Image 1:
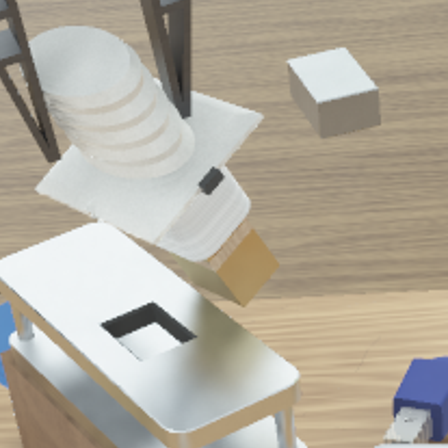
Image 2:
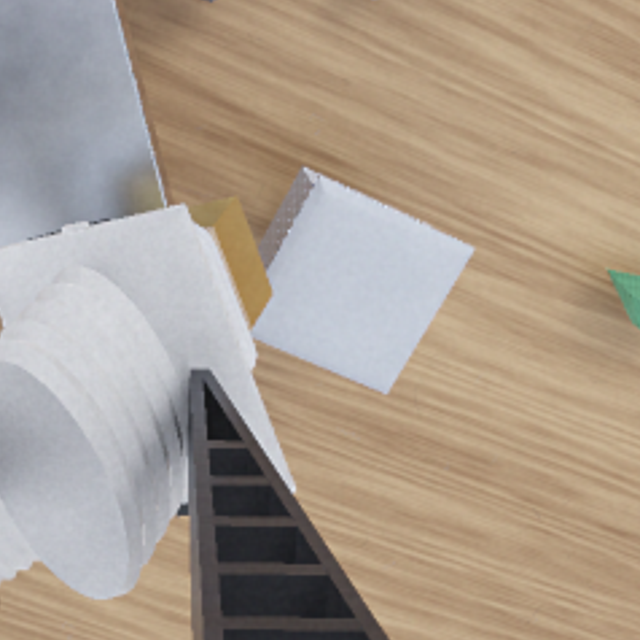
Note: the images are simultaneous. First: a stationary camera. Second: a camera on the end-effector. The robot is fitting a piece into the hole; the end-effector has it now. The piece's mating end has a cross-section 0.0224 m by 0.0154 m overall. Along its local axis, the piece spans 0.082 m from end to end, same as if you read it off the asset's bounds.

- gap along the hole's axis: 4.1 mm
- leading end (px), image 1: [238, 276]
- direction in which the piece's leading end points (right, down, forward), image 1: [0.50, 0.49, 0.72]
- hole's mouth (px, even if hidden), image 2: [83, 281]
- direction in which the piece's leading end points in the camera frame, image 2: [0.35, -0.42, 0.84]

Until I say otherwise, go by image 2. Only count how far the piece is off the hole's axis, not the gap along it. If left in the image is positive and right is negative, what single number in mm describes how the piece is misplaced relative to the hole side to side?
-29.7 mm

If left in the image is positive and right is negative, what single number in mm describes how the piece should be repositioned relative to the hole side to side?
+29.7 mm
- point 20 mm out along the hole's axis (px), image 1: [135, 265]
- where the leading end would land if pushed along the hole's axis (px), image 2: [221, 243]

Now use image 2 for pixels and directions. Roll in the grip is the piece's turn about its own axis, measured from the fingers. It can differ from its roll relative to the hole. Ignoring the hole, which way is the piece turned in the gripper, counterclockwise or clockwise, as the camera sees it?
It's turned counterclockwise in the gripper.
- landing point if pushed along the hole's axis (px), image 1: [239, 289]

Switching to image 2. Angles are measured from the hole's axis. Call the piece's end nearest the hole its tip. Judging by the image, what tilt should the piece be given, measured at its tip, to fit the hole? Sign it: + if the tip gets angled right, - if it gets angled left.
-26°

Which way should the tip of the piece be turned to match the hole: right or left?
Left
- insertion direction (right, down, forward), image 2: [-0.09, -0.36, 0.93]

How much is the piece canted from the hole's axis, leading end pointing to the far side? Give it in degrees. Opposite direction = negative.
-1
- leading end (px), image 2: [223, 250]
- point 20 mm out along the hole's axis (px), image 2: [85, 322]
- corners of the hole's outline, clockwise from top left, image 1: [102, 324], [152, 303], [193, 336], [142, 359]
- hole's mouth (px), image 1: [147, 330]

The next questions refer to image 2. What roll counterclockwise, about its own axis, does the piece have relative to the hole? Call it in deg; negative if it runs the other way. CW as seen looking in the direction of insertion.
8

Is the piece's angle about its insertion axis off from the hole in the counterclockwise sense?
Yes.

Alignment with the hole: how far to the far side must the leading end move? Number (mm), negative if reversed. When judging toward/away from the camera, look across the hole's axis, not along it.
2.9

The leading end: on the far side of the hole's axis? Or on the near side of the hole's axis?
near side
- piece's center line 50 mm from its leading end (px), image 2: [131, 375]

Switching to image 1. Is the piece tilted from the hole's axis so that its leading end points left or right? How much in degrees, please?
right, 24°
